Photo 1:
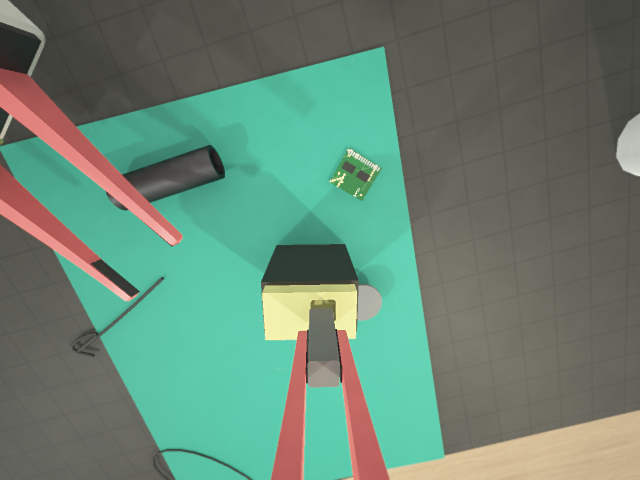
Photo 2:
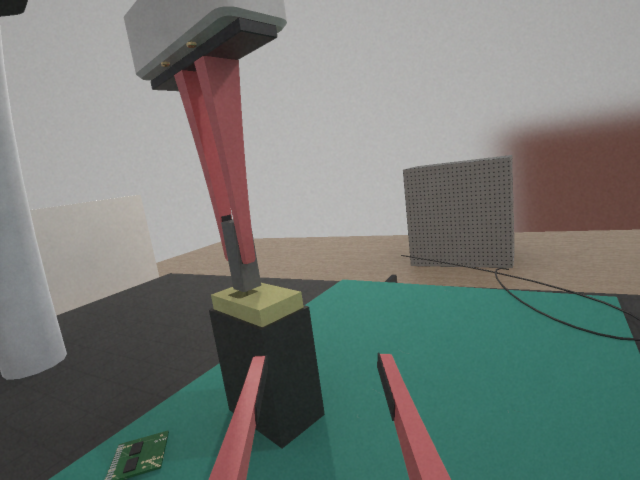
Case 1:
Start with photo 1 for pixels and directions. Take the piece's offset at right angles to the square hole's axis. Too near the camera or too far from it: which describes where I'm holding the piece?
Too far from it.

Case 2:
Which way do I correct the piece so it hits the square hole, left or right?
right

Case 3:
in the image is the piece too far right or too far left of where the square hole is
too far left

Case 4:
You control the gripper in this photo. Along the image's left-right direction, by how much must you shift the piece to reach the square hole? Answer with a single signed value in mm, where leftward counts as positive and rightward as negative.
-1.6 mm
